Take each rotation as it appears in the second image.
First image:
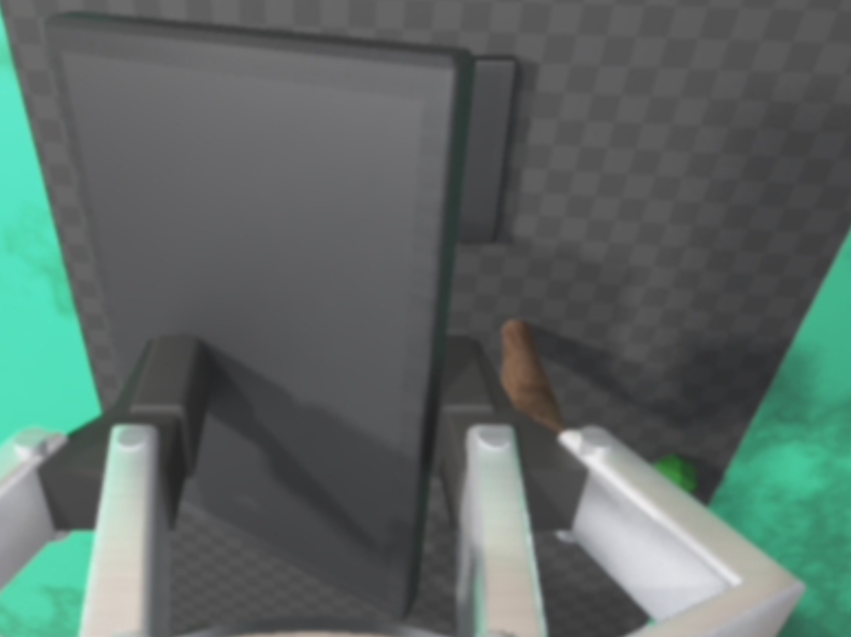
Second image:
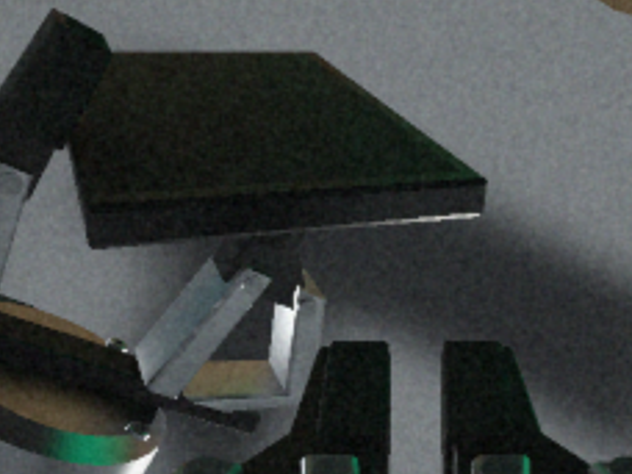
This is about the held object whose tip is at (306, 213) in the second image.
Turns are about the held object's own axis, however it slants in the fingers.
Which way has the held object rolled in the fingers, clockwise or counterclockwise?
counterclockwise

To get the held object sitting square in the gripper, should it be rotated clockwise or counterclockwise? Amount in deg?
31 deg clockwise
